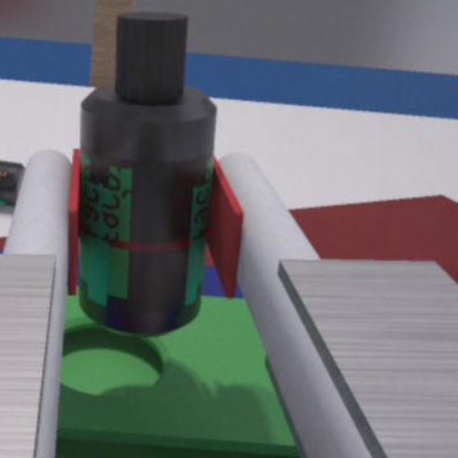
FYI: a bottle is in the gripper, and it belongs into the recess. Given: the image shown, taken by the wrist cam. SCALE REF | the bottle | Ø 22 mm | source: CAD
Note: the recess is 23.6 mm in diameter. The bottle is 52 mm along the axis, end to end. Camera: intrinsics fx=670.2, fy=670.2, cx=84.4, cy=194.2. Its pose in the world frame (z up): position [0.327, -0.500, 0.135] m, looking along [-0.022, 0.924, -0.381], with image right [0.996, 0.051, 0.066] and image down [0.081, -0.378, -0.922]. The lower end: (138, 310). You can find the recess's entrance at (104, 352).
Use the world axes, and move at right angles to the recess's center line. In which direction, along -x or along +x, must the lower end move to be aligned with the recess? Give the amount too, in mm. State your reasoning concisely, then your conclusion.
Move right ≈ -5.7 mm, along [1.00, -0.06, 0.00]
Move to the far side ≈ 4.3 mm, along [0.06, 1.00, 0.00]
x: -5.7 × 1.0 + 4.3 × 0.06 = -5.4 mm
So: -x, 5.4 mm

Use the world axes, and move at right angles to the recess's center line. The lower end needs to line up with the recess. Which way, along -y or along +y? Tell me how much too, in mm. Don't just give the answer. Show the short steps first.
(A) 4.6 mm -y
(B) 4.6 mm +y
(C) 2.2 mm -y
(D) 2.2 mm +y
Move right ≈ -5.7 mm, along [1.00, -0.06, 0.00]
Move to the far side ≈ 4.3 mm, along [0.06, 1.00, 0.00]
y: -5.7 × -0.06 + 4.3 × 1.0 = 4.6 mm
So: B

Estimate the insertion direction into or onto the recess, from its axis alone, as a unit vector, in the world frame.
[0.00, 0.00, -1.00]

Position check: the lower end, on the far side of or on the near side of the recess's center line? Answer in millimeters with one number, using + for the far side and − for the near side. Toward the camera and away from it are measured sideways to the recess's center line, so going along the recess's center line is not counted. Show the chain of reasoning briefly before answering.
Lower end at (138, 310), recess at (104, 352)
Gap along the axis ≈ 13.0 mm
Pushed straight in, it lands at (132, 369)
Its miss has a component of 13.4 px to the near side
Scale that way ≈ 3.14 px/mm
Offset = 13.4 / 3.14 = 4.3 mm
So: -4.3

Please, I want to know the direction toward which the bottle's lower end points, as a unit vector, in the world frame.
[0.06, -0.02, -1.00]

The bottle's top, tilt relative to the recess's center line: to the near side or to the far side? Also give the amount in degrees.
far side, 1°

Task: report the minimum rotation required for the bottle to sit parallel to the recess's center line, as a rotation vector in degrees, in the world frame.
[1, 3, 0]

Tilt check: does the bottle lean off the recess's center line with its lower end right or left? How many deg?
right, 3°

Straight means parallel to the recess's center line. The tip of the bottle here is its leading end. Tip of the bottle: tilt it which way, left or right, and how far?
3° to the left
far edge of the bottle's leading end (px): (140, 286)
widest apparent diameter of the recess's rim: 120 px
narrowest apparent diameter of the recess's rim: 72 px
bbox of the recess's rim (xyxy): [44, 318, 164, 391]
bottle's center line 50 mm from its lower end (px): (151, 29)
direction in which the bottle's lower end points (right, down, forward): [-0.01, 0.93, 0.36]
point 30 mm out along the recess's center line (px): (117, 212)
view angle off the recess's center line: 55°
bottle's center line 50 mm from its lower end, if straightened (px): (170, 30)
